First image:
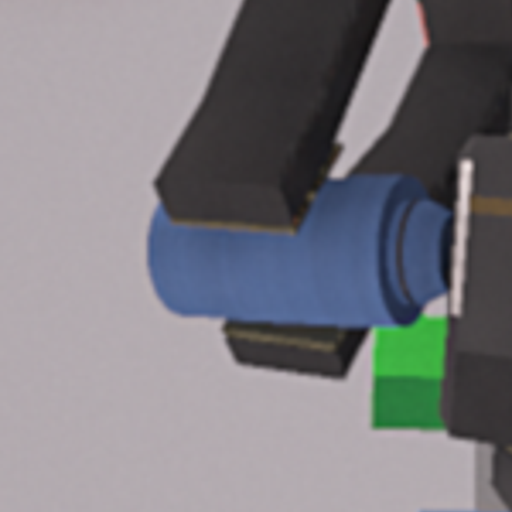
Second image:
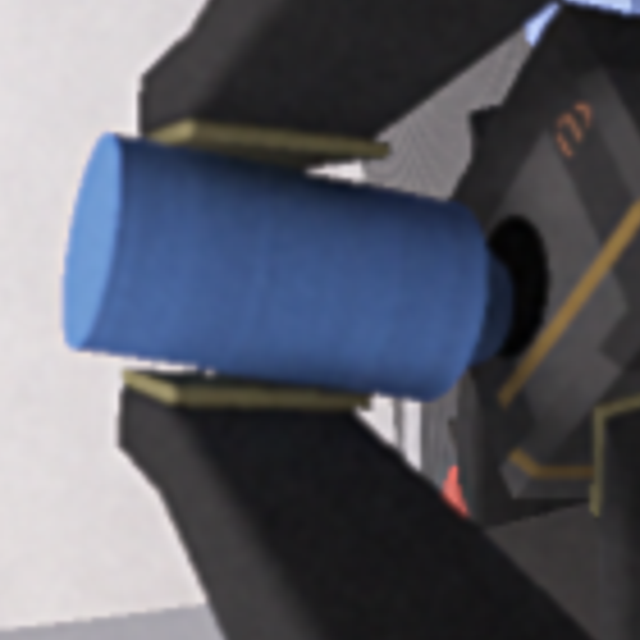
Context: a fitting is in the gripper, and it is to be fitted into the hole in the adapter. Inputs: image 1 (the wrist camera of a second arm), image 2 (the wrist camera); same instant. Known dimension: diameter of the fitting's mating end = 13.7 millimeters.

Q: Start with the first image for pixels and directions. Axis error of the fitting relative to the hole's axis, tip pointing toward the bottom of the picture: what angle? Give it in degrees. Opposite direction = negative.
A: -4
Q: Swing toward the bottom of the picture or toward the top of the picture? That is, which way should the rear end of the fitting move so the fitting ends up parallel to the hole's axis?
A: Up
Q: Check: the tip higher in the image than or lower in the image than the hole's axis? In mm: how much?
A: Higher, 1.9 mm
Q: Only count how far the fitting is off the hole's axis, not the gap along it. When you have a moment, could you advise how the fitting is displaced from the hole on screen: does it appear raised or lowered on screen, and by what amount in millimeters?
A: Raised, 1.9 mm
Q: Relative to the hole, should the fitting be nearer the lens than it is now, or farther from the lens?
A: Farther
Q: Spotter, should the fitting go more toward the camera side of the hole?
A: No
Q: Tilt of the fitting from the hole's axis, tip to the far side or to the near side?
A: Near side
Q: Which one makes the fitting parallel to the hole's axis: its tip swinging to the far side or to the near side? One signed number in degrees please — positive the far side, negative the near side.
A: 4
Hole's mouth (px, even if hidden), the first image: (475, 270)
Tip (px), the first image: (452, 253)
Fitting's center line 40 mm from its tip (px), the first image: (197, 249)
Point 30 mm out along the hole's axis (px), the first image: (270, 249)
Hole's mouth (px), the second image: (510, 286)
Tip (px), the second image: (486, 311)
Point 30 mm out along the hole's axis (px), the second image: (237, 265)
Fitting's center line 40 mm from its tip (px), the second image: (106, 243)
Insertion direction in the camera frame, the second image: [0.99, 0.06, 0.15]
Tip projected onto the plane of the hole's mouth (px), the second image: (509, 312)
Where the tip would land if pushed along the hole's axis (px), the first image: (473, 255)
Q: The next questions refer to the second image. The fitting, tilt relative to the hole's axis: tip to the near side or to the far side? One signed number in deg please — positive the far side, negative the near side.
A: 0
